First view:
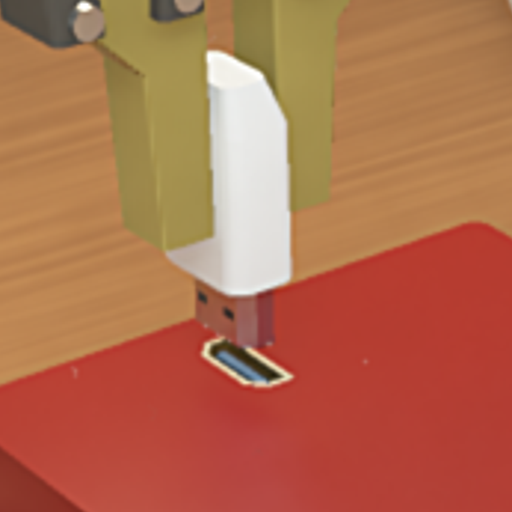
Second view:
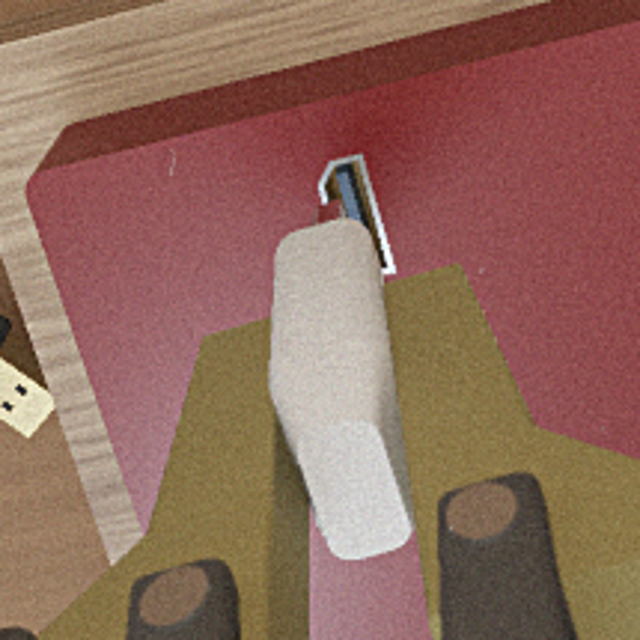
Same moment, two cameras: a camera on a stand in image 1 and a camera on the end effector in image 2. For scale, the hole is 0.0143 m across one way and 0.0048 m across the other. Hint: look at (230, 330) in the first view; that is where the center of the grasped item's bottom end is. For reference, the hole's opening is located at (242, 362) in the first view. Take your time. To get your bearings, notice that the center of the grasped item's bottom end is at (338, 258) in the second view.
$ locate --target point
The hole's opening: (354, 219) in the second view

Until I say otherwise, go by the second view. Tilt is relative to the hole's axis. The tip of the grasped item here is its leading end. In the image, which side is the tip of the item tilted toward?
Left
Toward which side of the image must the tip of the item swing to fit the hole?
Right
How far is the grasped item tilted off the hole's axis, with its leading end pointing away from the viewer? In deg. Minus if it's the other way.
1
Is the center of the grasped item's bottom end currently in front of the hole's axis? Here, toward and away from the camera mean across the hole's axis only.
No
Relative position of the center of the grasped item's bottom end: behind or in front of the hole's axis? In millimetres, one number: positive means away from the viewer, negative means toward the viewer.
1.7
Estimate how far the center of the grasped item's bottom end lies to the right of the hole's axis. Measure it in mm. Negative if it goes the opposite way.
-1.8
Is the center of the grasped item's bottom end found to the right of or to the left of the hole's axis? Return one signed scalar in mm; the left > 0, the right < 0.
1.8
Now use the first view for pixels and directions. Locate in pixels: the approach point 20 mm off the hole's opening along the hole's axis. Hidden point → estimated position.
(232, 228)
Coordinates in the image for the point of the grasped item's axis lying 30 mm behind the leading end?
(222, 122)
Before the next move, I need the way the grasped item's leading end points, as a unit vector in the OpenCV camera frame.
[0.06, 0.92, 0.39]
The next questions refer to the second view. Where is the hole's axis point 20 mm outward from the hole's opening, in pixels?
(356, 311)
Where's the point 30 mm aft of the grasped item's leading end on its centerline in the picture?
(350, 430)
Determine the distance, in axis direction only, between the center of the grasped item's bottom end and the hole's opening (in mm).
6.1 mm
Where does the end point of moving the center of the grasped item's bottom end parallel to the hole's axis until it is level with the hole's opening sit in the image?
(339, 232)
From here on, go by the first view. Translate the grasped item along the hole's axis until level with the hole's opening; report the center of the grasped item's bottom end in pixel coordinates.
(233, 371)
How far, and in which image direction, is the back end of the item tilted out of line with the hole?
2° to the right
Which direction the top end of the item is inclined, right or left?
It is inclined to the right.
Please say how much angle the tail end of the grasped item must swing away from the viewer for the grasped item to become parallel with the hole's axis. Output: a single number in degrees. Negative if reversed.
-1
